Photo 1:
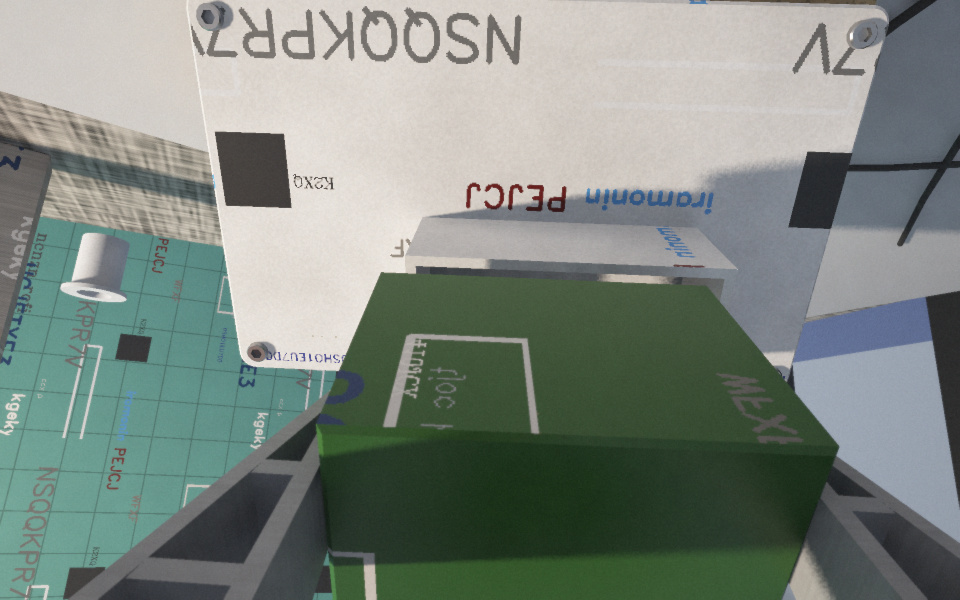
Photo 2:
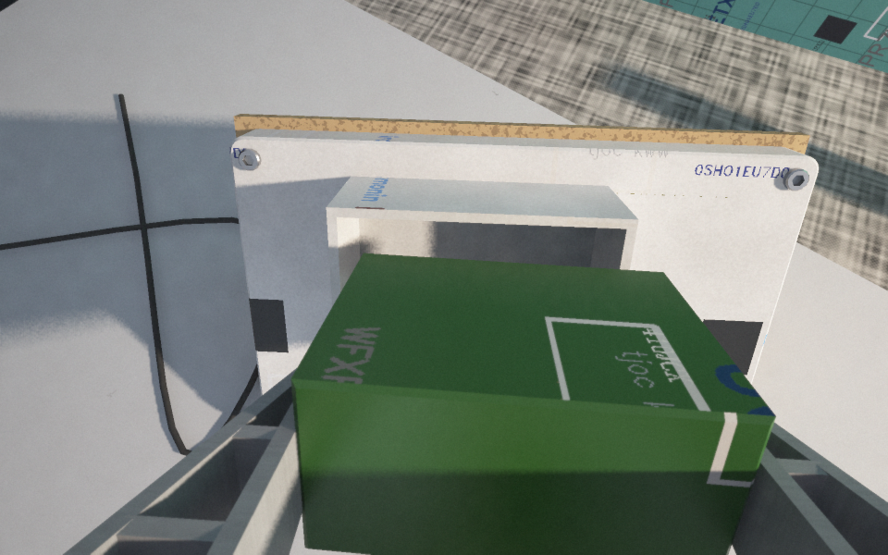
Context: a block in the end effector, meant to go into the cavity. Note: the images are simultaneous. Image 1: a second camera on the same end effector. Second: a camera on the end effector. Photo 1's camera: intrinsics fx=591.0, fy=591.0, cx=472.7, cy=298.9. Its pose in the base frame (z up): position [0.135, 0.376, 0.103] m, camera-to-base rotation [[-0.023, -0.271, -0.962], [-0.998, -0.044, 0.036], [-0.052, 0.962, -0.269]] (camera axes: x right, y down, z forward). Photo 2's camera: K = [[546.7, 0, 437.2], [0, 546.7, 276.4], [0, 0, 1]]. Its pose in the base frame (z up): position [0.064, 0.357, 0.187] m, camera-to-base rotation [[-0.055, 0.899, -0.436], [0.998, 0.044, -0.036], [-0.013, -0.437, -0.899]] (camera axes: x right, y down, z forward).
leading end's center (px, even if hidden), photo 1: x=536, y=347
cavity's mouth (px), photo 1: x=561, y=342
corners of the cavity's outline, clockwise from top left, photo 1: x=415, y=265, x=724, y=278, x=696, y=412, x=417, y=398
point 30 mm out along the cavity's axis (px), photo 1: x=578, y=430
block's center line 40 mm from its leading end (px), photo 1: x=559, y=501
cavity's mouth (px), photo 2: x=476, y=290
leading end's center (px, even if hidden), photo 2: x=504, y=326
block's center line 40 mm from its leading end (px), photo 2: x=514, y=462
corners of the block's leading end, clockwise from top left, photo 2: x=367, y=255, x=657, y=274, x=632, y=392, x=369, y=372
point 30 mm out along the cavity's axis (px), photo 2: x=478, y=366
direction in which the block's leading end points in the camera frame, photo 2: [0.08, -0.39, 0.92]
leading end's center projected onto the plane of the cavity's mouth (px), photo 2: x=502, y=305
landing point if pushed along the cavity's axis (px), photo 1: x=534, y=325

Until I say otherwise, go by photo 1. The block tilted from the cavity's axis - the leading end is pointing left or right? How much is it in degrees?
left, 1°

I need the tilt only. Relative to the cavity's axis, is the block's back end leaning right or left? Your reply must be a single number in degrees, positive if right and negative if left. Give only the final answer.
1

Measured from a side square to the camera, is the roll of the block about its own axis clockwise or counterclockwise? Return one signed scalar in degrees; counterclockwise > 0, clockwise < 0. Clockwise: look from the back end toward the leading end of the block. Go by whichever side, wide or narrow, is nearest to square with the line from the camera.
-12

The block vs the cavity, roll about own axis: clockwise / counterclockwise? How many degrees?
clockwise, 1°

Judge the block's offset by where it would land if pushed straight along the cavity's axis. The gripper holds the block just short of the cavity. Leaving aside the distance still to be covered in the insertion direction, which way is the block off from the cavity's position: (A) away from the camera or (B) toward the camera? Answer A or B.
B

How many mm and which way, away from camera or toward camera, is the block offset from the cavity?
4.6 mm toward the camera.

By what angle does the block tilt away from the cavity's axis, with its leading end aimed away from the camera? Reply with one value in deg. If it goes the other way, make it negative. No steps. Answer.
-1
